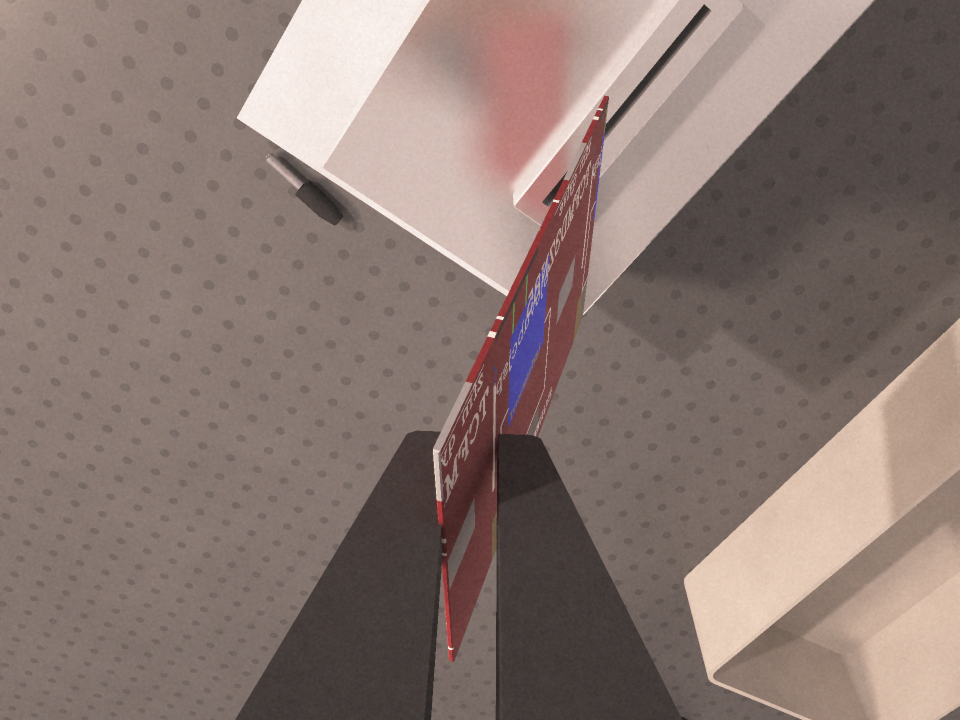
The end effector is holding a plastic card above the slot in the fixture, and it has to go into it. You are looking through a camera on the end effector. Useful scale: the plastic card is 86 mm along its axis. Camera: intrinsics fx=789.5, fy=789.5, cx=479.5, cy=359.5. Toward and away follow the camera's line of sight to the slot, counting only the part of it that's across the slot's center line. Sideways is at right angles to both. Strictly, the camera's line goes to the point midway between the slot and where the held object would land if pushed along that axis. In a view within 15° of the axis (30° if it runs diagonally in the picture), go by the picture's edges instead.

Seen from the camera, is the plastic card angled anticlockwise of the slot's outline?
Yes

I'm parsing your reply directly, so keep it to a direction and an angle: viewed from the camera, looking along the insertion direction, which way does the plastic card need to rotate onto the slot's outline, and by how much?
clockwise 34°

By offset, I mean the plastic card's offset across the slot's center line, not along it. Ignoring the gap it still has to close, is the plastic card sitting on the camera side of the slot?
No

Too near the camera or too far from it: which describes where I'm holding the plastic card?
Too far from it.

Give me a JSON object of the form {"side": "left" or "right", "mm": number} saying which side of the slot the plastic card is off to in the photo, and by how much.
{"side": "left", "mm": 13}

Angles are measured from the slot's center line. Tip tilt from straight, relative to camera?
4° toward the camera.

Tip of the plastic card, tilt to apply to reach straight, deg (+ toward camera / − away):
-4°

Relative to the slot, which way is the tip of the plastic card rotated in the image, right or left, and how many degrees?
Right, 21 degrees

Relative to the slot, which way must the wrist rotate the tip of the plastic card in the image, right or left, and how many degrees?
Left, 21 degrees
